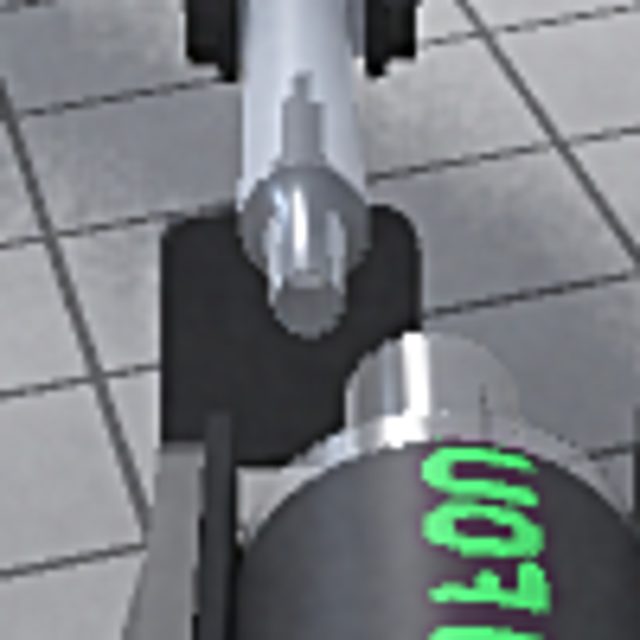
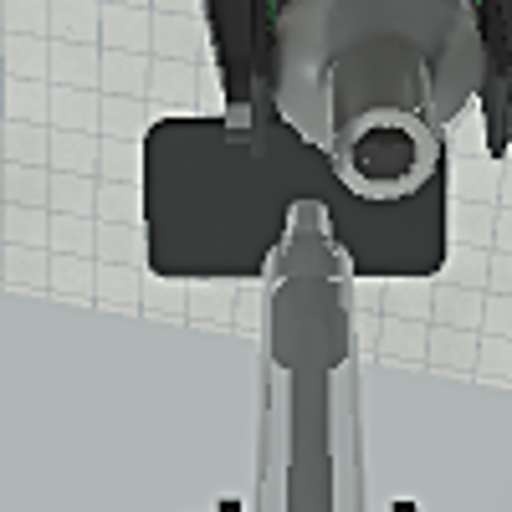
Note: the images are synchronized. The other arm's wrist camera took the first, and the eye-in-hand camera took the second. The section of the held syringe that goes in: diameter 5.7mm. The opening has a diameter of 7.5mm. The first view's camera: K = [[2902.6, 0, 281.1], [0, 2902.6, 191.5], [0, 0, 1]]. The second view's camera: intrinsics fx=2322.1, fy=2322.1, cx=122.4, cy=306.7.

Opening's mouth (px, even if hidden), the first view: (431, 406)
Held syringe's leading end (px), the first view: (307, 303)
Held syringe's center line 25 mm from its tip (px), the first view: (303, 195)
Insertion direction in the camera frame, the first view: [-0.01, 0.51, -0.86]
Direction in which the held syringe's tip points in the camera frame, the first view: [0.00, 0.29, -0.96]
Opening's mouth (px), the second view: (383, 154)
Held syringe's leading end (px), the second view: (308, 217)
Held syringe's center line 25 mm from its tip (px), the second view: (308, 302)
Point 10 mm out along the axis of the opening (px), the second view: (388, 204)
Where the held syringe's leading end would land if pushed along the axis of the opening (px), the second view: (307, 204)
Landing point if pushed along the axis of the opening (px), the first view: (307, 325)
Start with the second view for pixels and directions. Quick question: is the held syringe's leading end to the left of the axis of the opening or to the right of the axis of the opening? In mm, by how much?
8.8 mm left
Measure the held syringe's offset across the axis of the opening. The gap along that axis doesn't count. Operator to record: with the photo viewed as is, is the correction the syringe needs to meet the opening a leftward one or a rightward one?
Rightward
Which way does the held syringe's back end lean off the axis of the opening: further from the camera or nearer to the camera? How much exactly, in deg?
14 degrees nearer
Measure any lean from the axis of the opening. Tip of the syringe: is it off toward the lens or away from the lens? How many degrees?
Away from the lens, 14°
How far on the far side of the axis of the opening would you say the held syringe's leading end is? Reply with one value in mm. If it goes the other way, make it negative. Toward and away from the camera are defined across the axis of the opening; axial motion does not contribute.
6.0
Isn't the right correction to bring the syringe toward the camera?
Yes
